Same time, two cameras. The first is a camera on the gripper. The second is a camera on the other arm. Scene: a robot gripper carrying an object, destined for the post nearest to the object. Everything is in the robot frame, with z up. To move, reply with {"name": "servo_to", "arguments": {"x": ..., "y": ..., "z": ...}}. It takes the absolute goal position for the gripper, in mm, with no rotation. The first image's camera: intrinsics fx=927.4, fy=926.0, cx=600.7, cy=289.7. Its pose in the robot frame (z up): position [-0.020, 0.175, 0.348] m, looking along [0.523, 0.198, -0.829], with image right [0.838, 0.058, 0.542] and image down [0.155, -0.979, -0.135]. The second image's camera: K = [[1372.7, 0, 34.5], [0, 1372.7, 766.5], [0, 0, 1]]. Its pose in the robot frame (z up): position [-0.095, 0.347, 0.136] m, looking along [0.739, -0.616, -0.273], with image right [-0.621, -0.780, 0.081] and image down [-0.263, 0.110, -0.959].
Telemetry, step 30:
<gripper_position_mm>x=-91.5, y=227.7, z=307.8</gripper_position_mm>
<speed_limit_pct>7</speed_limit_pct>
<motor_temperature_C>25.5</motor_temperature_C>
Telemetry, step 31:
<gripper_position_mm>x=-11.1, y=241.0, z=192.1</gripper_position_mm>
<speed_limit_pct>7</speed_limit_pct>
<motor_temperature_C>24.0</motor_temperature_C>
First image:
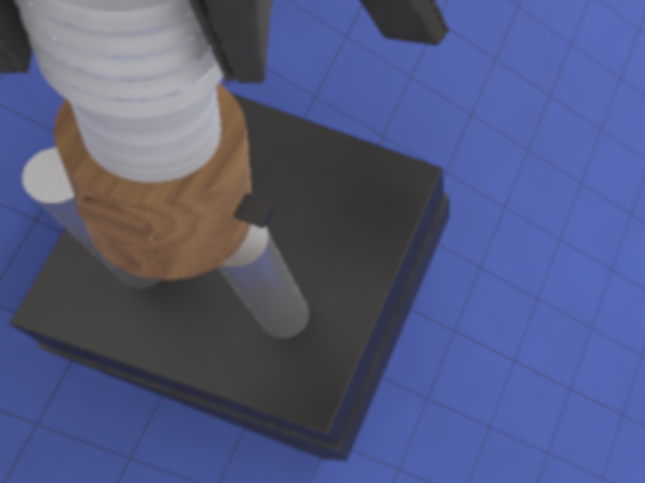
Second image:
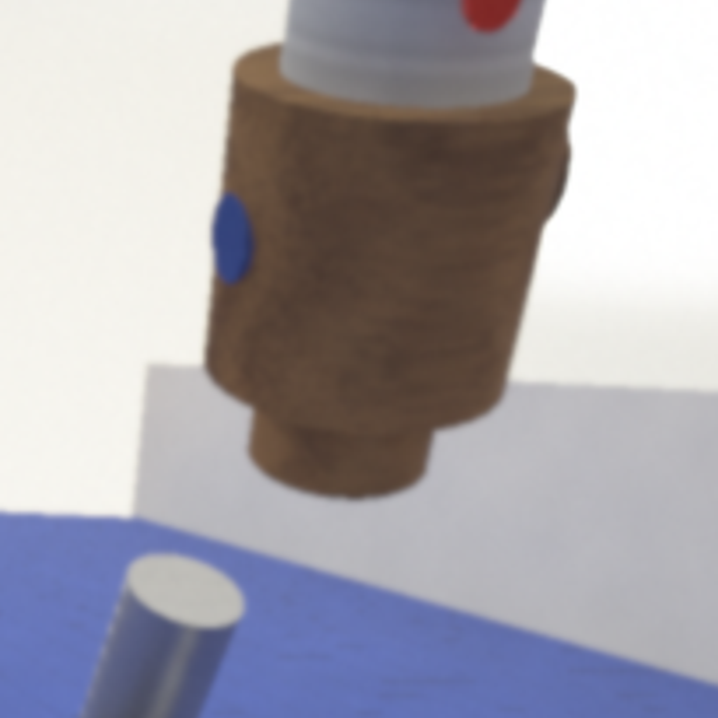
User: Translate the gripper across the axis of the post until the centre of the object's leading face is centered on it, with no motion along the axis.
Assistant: {"name": "servo_to", "arguments": {"x": -4.8, "y": 249.7, "z": 193.8}}
